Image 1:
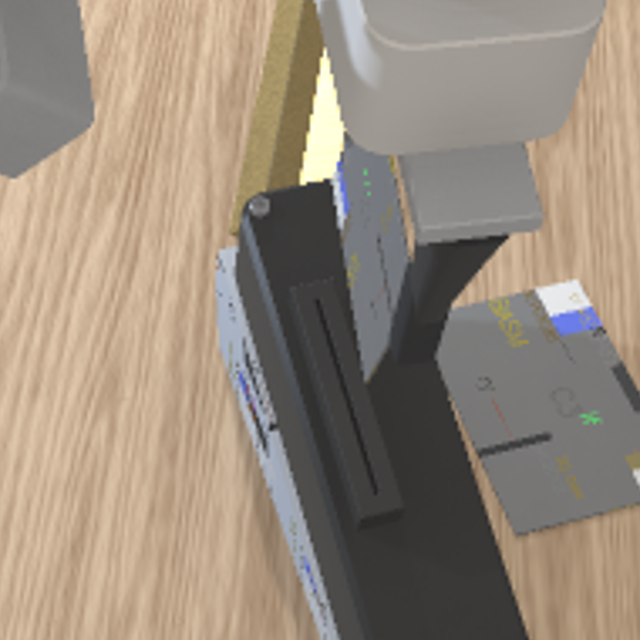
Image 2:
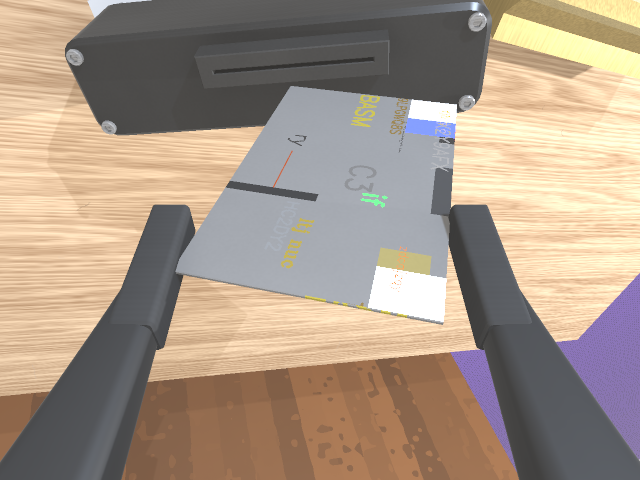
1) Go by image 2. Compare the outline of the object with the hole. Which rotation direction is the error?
Clockwise
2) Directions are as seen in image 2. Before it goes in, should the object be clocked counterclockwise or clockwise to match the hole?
counterclockwise
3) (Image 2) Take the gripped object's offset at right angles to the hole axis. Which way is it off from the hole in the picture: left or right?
Right
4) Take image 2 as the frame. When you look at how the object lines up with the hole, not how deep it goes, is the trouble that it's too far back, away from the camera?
Yes
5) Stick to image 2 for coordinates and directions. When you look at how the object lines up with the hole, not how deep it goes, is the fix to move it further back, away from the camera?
No
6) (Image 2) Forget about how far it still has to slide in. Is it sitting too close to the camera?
No
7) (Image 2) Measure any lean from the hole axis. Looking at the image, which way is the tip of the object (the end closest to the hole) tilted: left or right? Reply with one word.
right
